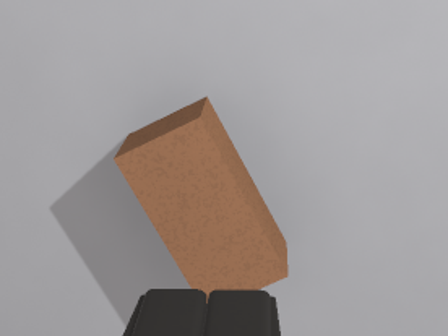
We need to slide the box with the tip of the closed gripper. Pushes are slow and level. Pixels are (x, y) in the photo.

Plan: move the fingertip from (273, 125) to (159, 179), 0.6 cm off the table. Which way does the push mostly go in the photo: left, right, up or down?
left

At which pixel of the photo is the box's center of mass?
(206, 203)

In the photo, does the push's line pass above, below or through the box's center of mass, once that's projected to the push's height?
Above it

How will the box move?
It slides, and turns counterclockwise by about 55° (seen from above).
